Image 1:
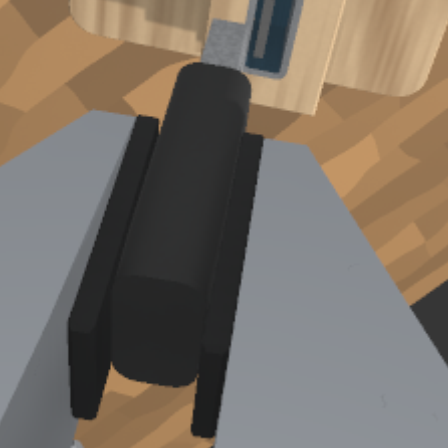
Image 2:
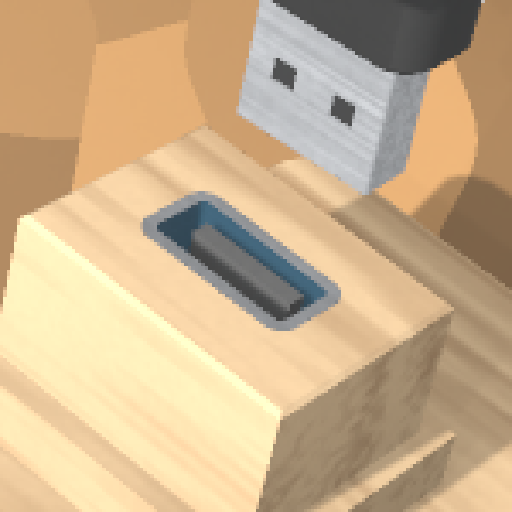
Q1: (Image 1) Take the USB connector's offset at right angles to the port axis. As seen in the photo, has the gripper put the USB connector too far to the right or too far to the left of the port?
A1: It has put it too far to the left.
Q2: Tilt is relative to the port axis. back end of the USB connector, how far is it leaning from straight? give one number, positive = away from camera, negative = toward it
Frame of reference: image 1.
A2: +2°
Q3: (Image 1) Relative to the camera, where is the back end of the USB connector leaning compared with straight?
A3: Away from the camera
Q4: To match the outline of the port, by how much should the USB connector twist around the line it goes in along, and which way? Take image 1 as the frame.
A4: Clockwise, 3°.
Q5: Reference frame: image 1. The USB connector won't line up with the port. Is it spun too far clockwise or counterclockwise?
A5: It's spun 3° too far counterclockwise.
